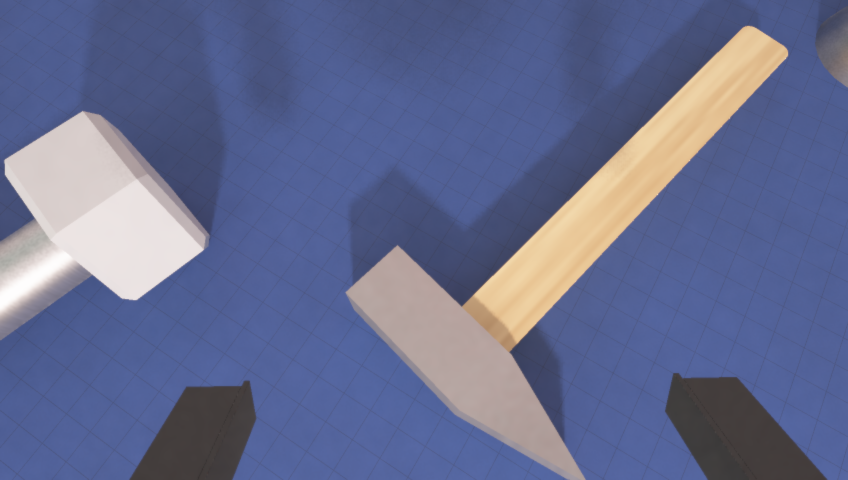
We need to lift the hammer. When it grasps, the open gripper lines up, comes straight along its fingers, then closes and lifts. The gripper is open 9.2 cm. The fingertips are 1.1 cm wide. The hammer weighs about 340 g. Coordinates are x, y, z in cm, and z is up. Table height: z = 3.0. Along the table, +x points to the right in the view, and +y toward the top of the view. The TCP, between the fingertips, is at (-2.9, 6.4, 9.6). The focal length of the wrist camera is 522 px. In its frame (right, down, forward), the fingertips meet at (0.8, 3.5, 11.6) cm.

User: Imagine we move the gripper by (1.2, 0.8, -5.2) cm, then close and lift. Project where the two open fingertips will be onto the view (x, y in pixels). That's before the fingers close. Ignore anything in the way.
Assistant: (342, 385) and (629, 380)

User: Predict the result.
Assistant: It's held firmly, and lifts cleanly.
